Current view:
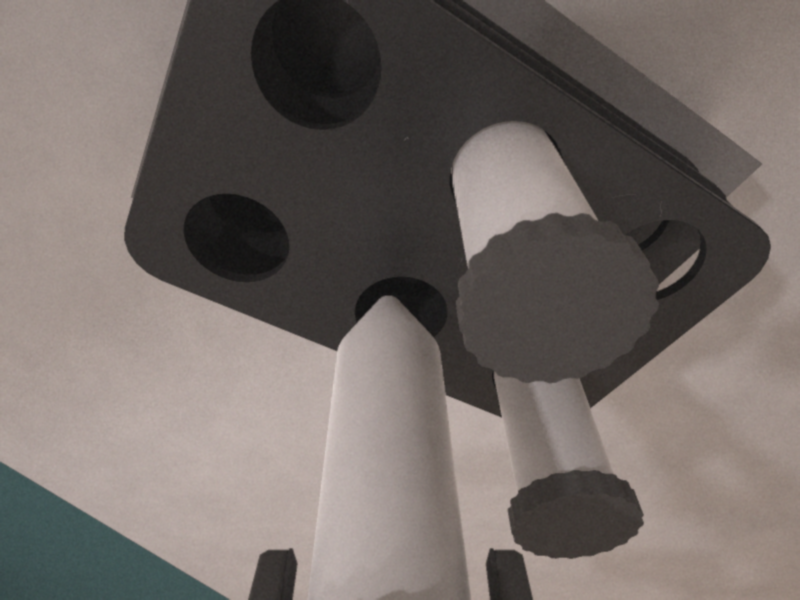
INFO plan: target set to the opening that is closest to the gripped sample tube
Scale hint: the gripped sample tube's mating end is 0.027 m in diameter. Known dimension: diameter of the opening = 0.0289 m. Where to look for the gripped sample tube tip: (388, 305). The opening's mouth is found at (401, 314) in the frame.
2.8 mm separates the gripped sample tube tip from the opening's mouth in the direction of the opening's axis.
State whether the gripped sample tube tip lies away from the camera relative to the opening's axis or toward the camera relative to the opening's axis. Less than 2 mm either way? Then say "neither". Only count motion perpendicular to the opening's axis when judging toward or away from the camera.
toward
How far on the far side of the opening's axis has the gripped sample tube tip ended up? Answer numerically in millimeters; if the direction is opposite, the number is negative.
-5.9
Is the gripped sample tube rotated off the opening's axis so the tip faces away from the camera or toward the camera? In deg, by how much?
away, 3.4°
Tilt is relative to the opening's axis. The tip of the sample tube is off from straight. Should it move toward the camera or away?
toward
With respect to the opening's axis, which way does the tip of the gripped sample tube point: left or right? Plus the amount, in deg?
left, 1.1°
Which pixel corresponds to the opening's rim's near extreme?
(401, 276)
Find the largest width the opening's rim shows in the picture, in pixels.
93 px
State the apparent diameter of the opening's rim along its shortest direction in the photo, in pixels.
71 px
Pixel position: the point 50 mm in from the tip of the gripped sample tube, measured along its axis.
(389, 438)
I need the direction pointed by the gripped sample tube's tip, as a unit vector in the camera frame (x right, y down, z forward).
[-0.02, -0.58, 0.82]
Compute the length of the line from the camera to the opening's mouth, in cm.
16.0 cm
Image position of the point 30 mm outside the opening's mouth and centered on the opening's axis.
(401, 387)
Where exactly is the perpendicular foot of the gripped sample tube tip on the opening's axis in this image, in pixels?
(401, 320)
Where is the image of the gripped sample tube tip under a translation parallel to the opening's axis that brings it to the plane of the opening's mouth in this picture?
(388, 299)
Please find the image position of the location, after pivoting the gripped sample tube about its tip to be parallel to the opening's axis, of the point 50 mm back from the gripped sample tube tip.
(384, 446)
